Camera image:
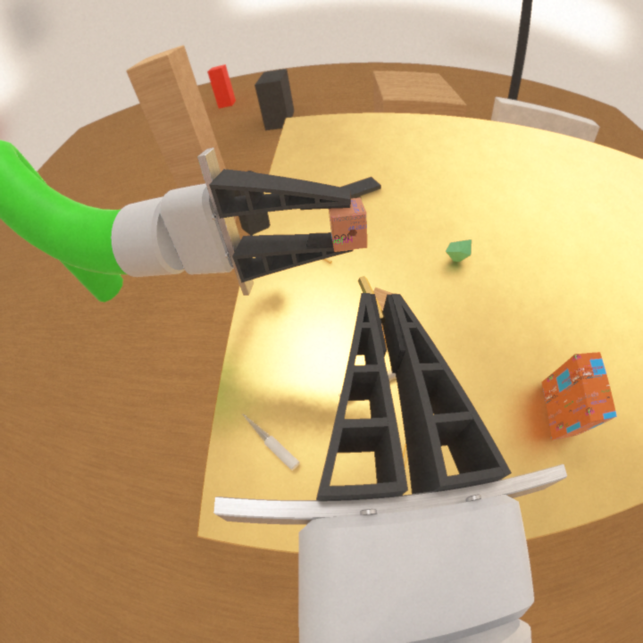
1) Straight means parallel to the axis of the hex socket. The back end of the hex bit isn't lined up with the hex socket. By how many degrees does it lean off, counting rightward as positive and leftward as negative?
+7°

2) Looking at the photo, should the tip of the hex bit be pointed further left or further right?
It should be pointed further right.

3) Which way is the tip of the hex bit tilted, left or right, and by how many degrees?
Left, 7 degrees

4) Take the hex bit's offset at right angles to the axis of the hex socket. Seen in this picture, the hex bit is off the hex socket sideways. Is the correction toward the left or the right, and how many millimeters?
Toward the right, 2 mm

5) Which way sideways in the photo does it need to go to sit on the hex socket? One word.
right
